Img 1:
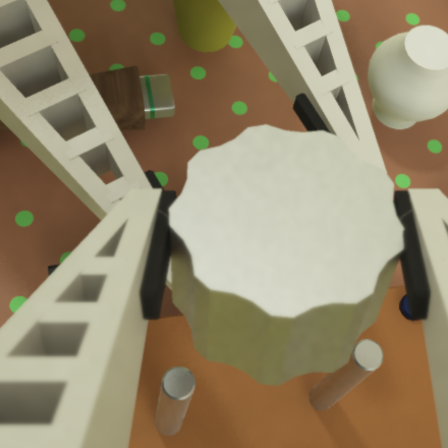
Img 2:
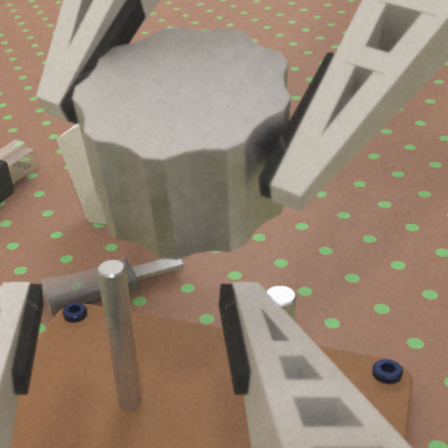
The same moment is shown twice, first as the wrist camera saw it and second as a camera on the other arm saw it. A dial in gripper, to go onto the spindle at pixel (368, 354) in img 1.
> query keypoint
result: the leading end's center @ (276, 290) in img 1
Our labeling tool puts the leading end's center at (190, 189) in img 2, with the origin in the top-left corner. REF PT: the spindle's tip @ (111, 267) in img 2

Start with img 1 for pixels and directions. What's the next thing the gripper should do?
Swing the dial's tail end 4° to the right and 12° toward the bottom of the picture, pivoting on its leading end. Shift the dial 19.4 mm to the right and 2.6 mm toward the bottom of the picture. Then slide it straight on.
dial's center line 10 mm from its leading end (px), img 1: (282, 250)
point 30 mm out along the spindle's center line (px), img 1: (428, 299)
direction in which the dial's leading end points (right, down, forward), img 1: [-0.09, 0.60, 0.80]
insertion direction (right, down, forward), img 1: [-0.17, 0.41, 0.89]
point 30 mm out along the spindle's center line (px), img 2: (89, 117)
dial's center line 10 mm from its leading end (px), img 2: (185, 137)
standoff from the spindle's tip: 22.6 mm
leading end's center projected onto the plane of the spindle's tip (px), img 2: (196, 304)
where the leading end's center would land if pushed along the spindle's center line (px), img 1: (253, 333)
